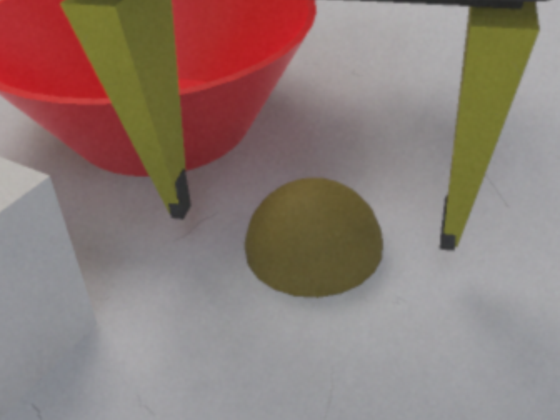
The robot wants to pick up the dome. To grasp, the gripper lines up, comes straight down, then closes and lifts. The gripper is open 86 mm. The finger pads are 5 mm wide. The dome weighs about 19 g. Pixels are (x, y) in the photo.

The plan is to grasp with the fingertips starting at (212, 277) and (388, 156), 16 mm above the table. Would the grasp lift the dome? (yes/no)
no
